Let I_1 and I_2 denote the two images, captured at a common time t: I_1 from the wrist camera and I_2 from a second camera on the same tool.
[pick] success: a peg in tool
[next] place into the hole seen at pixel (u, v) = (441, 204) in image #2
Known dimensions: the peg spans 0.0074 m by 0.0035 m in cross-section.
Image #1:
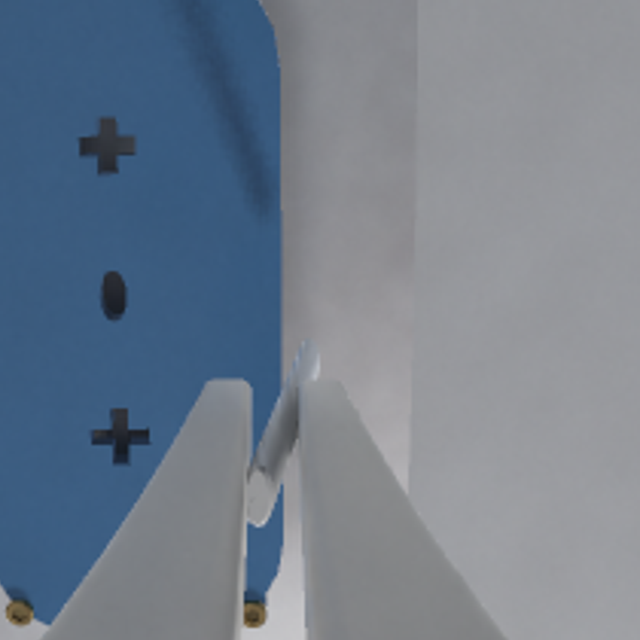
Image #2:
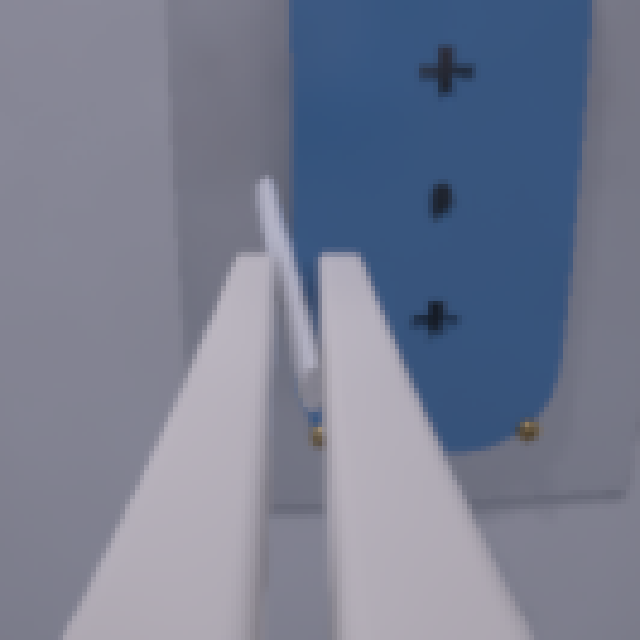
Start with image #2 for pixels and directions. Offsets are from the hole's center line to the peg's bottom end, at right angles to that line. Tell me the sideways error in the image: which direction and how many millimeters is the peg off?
Left, 30.1 mm
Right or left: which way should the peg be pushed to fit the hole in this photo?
It should be pushed to the right.
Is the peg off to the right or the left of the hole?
It's off to the left.
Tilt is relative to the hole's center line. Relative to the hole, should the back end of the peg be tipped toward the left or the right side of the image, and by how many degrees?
Toward the left side, 7 degrees
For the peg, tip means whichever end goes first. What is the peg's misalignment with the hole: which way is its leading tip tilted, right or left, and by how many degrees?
Left, 7 degrees
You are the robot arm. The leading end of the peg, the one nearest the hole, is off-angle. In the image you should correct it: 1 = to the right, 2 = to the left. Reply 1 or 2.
1
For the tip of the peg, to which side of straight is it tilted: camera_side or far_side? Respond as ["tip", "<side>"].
["tip", "camera_side"]
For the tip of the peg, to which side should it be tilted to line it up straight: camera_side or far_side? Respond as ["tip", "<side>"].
["tip", "far_side"]
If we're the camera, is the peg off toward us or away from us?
toward us
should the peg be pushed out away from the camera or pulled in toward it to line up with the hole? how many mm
pushed out away from the camera, 11.3 mm
